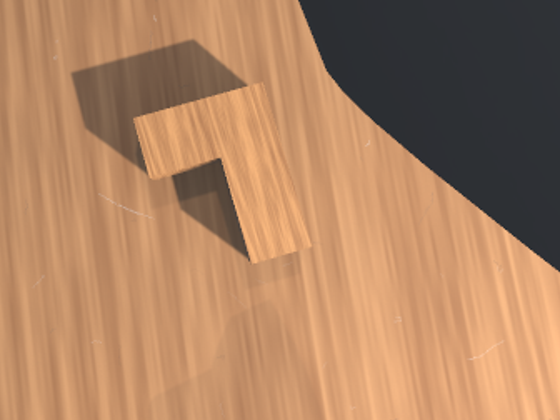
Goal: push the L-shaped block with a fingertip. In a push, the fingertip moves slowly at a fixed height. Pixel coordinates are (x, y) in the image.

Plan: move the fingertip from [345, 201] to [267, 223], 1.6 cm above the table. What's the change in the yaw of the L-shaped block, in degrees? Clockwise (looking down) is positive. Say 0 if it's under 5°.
27
